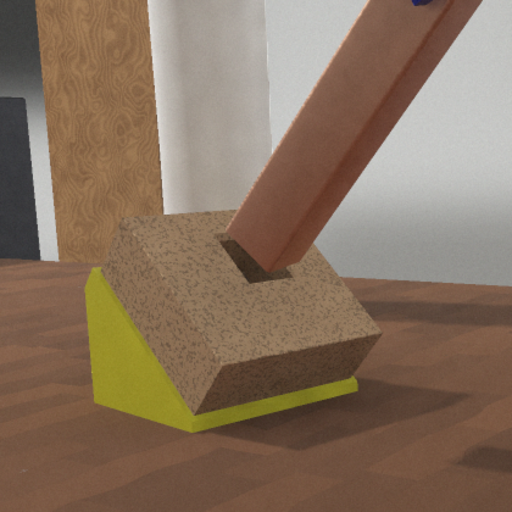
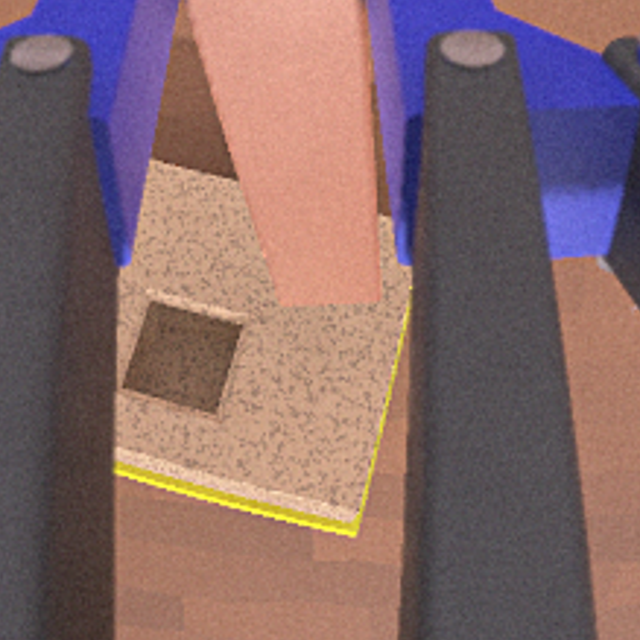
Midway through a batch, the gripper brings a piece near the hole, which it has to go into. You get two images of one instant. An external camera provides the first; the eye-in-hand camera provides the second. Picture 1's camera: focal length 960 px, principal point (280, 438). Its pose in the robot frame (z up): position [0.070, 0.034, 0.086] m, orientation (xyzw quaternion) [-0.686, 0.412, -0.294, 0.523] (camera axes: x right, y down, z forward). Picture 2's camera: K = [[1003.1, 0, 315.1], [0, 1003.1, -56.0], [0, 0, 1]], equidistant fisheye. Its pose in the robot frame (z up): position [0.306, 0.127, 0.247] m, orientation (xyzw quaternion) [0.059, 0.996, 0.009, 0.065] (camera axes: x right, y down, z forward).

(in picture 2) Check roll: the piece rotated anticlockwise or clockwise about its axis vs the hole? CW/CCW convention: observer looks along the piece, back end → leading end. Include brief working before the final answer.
Across its leading end, its midline runs from (277, 259) to (379, 254)
Matched to the hole, that would run from (279, 247) to (378, 266)
So it's rolled about 15° anticlockwise
=> anticlockwise
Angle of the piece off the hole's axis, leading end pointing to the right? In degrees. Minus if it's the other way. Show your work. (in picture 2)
Leading end at (328, 257)
50 mm back along its center line: (307, 134)
If it were straight, that would be at (344, 142)
The difference has a component of 35.4 px to the left
At about 6.55 px/mm, that's 35.4 / 6.55 = 5.4 mm
Its back end leans asin(5.4 / 50) = 6° that way, so its leading end points to the right
=> 6
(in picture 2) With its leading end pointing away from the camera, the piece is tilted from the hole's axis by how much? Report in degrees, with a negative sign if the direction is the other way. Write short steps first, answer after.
Leading end at (328, 257)
50 mm back along its center line: (307, 134)
If it were straight, that would be at (344, 142)
The difference has a component of 12.0 px further from the camera
At about 5.83 px/mm, that's 12.0 / 5.83 = 2.1 mm
Its back end leans asin(2.1 / 50) = 2° that way, so its leading end points nearer to the camera
=> -2
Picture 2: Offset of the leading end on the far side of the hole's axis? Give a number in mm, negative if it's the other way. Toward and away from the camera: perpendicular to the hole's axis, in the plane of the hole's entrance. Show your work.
Picture 2: leading end at (328, 257), hole at (181, 354)
Picture 1: leading end at (263, 245), hole at (258, 255)
Let g be the gap along the axis, d the offset away from picture 2's camera, and s the offset to the right in picture 2
s ≈ 31.4 mm
In picture 2 it looks 9.2 mm out along the axis: 0.27 g + 0.93 d - 0.25 s = 9.2
In picture 1 it looks 3.5 mm out along the axis: 0.83 g - 0.18 d - 0.53 s = 3.5
Solving: g = 26.6 mm, d = 10.6 mm
=> 10.6
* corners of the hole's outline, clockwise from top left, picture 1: (220, 237), (265, 232), (295, 273), (251, 279)
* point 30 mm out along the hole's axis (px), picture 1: (294, 190)
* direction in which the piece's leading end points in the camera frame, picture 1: [-0.50, 0.62, 0.60]
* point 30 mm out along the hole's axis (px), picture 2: (168, 314)
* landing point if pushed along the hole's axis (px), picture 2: (322, 298)
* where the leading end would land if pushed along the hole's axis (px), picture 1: (230, 305)
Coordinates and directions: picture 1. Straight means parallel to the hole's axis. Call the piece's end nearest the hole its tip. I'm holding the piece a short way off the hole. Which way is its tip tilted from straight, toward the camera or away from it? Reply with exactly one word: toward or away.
toward
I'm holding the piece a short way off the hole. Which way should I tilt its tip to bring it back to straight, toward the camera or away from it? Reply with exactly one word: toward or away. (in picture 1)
away
